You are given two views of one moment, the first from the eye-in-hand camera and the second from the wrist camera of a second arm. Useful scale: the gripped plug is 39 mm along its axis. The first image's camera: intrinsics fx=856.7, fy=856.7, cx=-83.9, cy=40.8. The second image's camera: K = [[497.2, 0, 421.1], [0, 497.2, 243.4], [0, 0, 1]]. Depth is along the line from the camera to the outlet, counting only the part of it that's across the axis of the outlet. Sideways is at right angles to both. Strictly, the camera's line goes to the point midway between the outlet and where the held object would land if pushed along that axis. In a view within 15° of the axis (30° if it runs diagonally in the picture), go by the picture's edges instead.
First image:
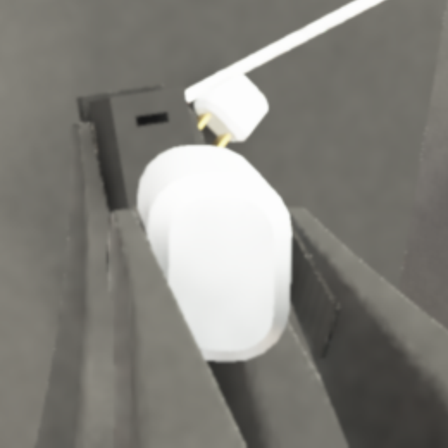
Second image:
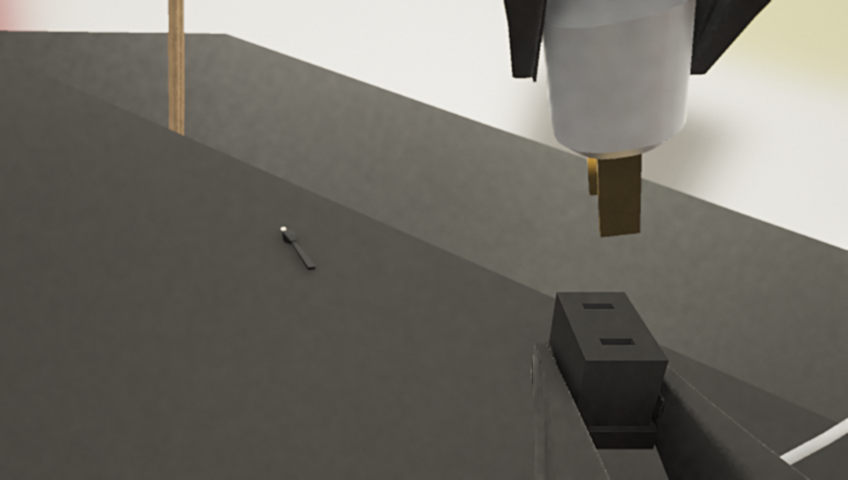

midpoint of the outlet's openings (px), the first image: x=157, y=149
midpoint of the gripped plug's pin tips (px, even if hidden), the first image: x=182, y=195
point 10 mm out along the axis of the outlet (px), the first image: x=173, y=149
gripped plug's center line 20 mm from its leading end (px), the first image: x=199, y=229
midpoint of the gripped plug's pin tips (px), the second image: x=612, y=212
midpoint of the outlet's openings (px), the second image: x=607, y=323
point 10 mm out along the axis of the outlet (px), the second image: x=615, y=284
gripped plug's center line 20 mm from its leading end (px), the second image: x=610, y=109
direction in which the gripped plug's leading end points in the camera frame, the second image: [0.24, 0.76, 0.60]
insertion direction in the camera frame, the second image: [0.00, 0.88, 0.47]
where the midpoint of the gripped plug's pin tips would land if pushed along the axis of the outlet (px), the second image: x=586, y=343
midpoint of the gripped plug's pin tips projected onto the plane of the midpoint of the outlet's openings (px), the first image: x=132, y=187

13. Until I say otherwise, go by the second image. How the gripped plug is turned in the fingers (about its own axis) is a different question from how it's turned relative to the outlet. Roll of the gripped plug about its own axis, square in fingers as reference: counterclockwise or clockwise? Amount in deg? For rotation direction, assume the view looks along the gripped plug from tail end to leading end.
0°

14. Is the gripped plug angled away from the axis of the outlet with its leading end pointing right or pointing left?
right

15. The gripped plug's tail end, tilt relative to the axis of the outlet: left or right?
left

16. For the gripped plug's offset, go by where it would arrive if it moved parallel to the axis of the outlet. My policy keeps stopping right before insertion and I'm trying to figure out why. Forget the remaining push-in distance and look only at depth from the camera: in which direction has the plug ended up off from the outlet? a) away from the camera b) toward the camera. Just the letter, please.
b

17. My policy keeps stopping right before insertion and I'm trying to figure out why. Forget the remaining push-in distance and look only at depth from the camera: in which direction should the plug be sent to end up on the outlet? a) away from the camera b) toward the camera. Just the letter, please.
a

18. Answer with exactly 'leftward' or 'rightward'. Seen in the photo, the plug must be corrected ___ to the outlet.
rightward

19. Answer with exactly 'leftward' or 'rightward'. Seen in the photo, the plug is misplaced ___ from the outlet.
leftward

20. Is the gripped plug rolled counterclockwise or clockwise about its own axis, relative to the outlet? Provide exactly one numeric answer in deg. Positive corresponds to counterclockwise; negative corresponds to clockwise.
-8

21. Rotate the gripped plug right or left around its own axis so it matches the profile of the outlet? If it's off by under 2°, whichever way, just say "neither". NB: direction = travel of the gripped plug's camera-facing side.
right

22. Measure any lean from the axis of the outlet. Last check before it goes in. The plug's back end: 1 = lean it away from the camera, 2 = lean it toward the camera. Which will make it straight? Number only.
1

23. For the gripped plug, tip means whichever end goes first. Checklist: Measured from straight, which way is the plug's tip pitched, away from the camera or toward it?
The tip is pitched 15° away from the camera.

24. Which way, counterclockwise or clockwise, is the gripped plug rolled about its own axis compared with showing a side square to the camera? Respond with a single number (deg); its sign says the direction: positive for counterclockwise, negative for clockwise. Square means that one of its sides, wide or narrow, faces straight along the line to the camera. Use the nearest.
9
